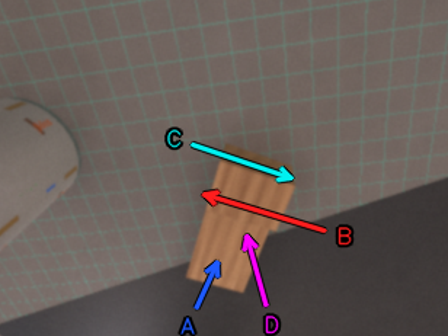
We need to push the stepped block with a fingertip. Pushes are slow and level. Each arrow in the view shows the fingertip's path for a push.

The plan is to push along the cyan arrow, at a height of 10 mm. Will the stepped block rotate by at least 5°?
Yes.
